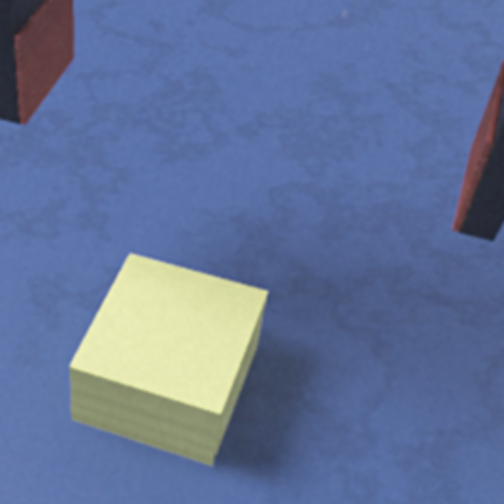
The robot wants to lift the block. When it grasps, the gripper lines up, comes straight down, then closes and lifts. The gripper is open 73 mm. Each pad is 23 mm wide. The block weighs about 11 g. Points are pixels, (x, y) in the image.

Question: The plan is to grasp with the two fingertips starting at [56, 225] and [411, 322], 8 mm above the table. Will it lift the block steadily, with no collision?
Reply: No
